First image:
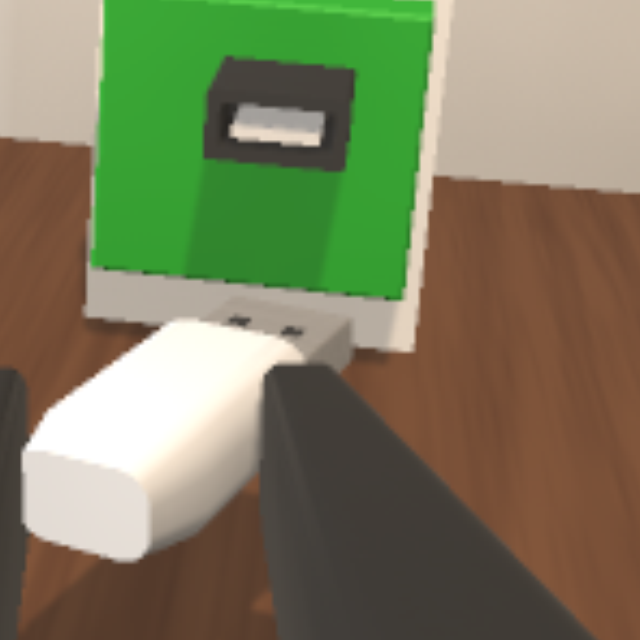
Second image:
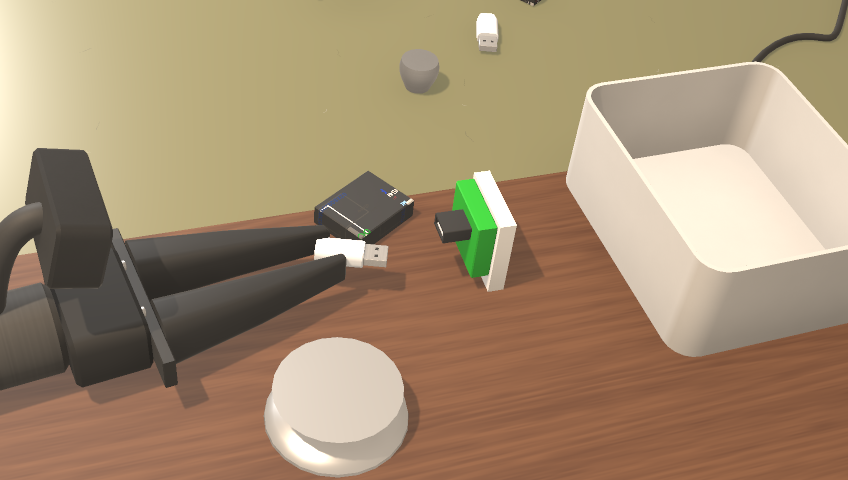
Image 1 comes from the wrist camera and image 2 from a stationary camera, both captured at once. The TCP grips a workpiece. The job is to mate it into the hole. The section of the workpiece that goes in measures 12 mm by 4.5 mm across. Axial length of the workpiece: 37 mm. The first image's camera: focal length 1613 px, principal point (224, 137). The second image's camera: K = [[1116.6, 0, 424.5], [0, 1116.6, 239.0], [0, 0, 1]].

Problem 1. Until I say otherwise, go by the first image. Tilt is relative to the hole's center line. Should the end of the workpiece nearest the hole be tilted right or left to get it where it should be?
left
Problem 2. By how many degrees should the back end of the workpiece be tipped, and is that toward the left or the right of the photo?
20°, toward the right.
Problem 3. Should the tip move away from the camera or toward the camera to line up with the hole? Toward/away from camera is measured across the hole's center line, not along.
toward
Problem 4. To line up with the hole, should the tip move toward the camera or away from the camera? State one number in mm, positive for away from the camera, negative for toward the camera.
-10
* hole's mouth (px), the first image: (276, 130)
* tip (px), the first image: (292, 327)
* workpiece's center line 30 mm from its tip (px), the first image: (129, 464)
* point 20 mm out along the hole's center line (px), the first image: (259, 186)
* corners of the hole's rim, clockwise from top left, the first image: (220, 102), (336, 114), (332, 158), (216, 146)
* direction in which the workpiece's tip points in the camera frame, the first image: [0.45, -0.24, 0.86]
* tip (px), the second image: (387, 256)
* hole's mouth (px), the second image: (439, 228)
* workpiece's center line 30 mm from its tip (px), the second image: (329, 251)
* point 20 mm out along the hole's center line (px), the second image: (402, 233)
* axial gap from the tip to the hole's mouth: 28 mm
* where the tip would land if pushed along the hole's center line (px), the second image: (439, 248)
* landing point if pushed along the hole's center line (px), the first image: (310, 227)
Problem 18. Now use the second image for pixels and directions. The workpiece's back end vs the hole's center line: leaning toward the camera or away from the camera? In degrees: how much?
away, 15°
